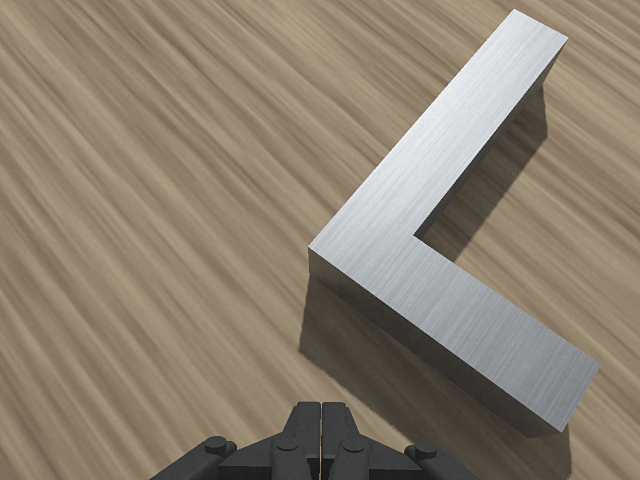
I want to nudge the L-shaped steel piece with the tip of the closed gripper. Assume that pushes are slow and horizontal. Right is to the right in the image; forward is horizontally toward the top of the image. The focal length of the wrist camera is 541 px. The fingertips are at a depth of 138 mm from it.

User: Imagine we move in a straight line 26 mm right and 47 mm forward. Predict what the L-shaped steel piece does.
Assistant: It slides along with almost no turn.

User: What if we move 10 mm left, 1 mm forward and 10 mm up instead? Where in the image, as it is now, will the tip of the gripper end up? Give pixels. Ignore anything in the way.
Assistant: (276, 443)
